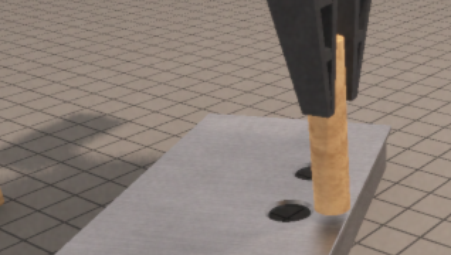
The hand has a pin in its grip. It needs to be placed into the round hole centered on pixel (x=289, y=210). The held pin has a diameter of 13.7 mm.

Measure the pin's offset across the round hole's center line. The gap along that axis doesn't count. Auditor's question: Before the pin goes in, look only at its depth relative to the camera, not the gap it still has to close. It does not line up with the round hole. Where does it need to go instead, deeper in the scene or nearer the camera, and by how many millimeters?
Deeper in the scene, 7.6 mm
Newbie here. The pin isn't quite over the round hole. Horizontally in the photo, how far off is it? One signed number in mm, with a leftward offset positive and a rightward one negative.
-16.6 mm
